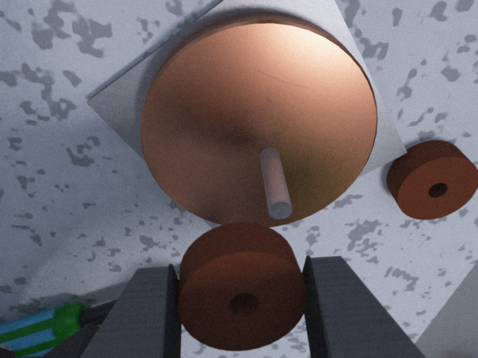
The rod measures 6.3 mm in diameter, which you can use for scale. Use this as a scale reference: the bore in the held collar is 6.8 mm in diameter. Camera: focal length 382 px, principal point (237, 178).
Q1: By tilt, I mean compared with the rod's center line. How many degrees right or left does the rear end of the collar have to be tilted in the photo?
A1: 5° left.

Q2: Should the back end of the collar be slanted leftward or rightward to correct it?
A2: It should be slanted leftward.

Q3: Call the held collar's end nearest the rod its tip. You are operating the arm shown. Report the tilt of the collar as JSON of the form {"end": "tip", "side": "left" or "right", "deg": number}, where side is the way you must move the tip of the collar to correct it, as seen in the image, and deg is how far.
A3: {"end": "tip", "side": "right", "deg": 5}

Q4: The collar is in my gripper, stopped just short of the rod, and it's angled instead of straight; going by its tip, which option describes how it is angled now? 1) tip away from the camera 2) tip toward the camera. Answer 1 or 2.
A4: 1

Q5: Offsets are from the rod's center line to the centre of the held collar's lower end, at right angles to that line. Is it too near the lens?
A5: No

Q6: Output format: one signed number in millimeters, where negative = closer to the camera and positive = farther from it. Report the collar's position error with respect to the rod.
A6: 5.6

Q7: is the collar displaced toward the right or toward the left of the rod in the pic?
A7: toward the left

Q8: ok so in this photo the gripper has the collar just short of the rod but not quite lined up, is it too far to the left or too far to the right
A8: too far to the left
